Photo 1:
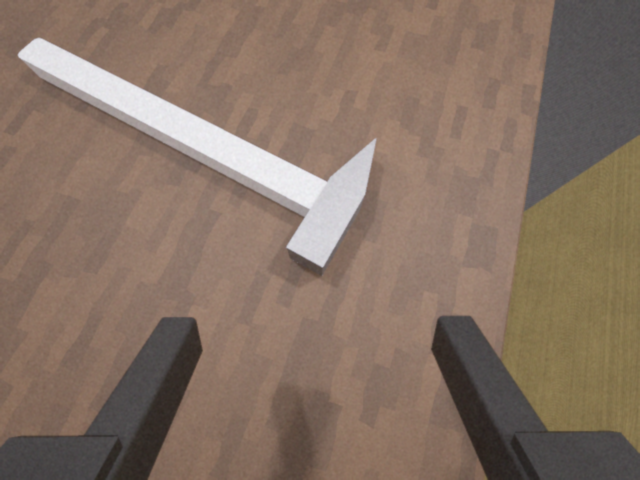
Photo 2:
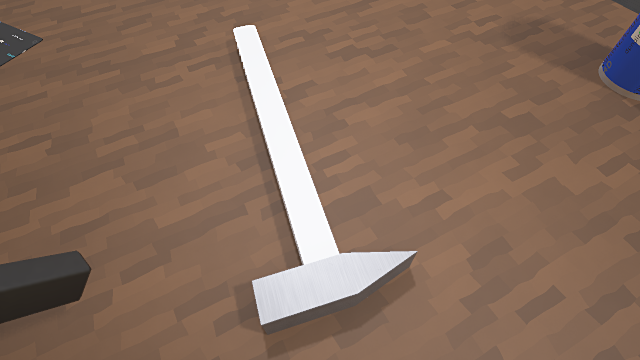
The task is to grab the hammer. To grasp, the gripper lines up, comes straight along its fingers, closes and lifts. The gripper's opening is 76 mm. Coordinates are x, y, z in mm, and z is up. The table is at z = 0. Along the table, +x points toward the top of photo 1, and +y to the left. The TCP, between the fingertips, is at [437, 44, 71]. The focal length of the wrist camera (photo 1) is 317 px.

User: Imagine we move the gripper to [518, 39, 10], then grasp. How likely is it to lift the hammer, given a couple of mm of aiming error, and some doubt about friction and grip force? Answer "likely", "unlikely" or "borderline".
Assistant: borderline

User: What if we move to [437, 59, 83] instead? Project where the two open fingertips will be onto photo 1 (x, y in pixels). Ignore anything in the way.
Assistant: [137, 331] and [398, 330]
